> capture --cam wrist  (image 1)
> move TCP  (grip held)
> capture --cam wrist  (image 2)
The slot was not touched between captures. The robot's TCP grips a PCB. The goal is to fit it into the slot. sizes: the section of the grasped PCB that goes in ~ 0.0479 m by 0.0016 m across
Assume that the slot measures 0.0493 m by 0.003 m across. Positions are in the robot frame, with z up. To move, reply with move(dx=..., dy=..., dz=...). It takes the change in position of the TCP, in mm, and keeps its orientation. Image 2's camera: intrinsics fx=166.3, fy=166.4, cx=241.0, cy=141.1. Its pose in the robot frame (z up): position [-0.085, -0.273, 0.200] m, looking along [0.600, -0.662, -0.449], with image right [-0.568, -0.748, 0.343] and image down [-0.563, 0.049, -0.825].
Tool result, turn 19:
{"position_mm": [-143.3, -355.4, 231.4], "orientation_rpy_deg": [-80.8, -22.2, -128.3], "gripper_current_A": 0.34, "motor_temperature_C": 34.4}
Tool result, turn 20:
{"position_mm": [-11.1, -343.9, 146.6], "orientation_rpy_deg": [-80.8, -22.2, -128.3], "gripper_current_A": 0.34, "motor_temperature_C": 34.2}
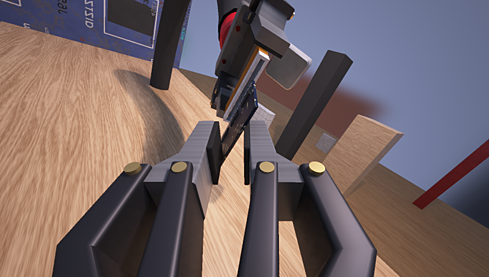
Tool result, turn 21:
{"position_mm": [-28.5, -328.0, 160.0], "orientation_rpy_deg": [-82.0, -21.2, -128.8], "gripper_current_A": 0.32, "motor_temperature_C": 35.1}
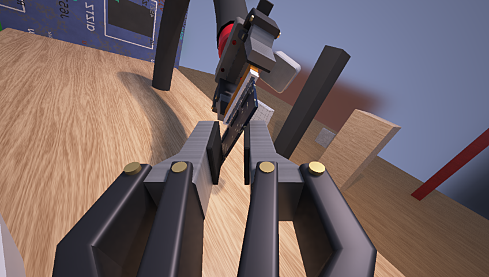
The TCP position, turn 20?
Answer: [-11.1, -343.9, 146.6]
